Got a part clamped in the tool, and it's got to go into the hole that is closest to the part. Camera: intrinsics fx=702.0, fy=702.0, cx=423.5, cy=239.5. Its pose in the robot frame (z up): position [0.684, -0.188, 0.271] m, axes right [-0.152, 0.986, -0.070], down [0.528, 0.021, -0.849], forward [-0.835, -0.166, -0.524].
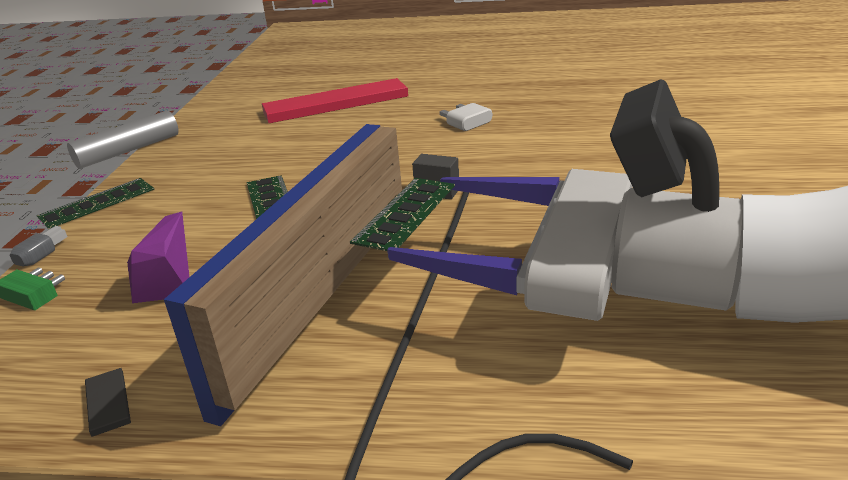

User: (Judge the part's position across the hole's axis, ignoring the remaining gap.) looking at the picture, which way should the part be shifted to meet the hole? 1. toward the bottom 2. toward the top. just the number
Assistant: 1
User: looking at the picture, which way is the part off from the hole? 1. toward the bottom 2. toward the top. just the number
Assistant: 2
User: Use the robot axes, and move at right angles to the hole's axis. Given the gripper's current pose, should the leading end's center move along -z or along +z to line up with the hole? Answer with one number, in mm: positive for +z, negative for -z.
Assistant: -3.6
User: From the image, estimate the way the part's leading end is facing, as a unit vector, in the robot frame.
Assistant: [-0.29, -0.96, 0.00]
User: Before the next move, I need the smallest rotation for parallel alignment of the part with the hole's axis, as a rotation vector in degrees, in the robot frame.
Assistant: [0, 0, 3]
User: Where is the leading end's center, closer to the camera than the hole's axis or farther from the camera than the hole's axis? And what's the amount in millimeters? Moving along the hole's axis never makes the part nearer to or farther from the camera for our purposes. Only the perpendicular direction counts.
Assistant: 2.1 mm closer
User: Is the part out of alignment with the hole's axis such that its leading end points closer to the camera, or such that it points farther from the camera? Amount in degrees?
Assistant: 3° farther
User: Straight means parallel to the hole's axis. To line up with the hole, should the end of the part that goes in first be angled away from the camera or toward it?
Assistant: toward
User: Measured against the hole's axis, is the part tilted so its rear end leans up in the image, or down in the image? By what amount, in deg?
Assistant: 2° down
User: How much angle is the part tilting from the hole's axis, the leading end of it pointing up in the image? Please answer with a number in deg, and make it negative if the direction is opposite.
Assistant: 2
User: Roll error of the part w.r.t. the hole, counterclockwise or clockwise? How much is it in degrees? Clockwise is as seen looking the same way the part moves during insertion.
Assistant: 0°
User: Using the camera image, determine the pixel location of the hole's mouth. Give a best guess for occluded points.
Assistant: (366, 210)
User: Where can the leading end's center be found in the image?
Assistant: (384, 208)
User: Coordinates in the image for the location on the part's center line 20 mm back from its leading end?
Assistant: (411, 213)
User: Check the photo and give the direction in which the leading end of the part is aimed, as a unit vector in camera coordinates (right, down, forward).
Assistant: [-0.90, -0.17, 0.40]
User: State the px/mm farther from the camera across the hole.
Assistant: 0.7
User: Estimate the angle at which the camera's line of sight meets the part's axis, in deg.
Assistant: 63
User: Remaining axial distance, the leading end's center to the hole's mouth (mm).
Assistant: 13.5 mm
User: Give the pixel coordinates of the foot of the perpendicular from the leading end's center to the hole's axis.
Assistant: (385, 213)
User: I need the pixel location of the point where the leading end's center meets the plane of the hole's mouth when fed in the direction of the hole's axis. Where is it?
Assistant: (366, 205)
